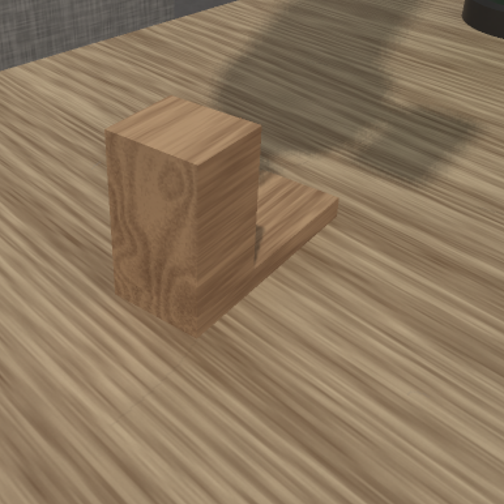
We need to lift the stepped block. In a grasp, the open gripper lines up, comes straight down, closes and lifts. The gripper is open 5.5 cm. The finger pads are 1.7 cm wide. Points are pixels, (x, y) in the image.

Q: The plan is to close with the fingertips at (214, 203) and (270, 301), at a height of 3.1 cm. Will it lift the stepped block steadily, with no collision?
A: No
